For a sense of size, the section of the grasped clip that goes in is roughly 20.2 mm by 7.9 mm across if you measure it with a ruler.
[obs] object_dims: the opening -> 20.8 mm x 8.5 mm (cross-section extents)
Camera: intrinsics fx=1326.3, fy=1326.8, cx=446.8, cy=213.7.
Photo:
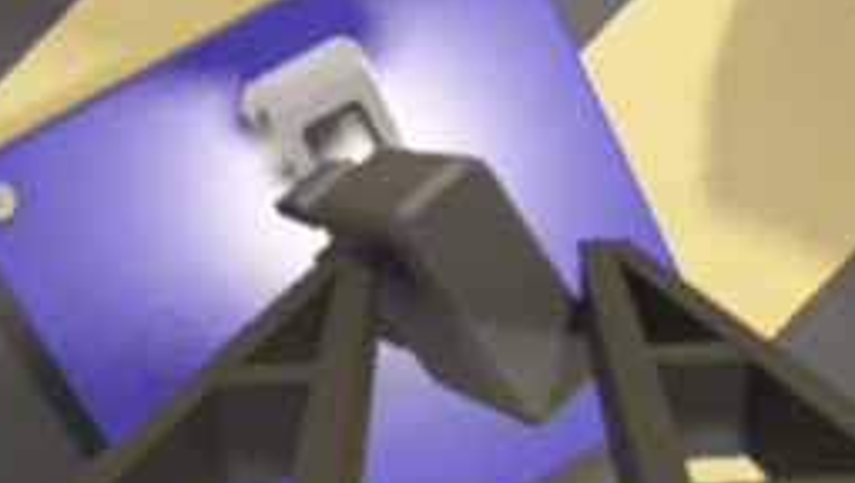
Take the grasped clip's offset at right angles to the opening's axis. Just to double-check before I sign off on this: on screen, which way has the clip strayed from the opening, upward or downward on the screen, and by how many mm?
Downward, 2.7 mm

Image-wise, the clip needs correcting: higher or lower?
Higher

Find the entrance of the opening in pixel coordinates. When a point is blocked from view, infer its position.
(368, 186)

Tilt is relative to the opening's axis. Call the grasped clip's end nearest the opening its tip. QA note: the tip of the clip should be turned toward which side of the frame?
Right

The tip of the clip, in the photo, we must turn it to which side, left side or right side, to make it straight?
right

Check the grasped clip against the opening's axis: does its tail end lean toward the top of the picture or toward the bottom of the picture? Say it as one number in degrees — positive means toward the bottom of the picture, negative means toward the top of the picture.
-6.5

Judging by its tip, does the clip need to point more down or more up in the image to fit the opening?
up

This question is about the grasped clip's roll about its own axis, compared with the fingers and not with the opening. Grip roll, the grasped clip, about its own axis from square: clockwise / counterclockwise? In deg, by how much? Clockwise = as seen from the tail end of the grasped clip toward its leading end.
counterclockwise, 32.5 degrees

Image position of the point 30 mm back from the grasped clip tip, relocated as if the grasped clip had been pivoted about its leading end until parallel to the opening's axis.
(396, 332)

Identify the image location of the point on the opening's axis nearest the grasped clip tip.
(395, 220)

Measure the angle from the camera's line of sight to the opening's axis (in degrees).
14.8 degrees

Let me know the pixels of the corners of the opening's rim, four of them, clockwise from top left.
(296, 129), (358, 95), (436, 241), (376, 274)

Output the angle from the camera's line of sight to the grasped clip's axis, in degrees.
23.3 degrees

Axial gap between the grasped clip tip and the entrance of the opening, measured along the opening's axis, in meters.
Unclear from nearly end-on: roughly 0.0130 to 0.0300 m. A look from the side would settle it.

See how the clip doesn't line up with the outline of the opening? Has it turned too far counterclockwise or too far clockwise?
counterclockwise

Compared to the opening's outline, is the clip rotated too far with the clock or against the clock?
against

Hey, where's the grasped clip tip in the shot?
(346, 247)

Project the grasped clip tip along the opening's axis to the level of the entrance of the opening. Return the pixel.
(324, 210)
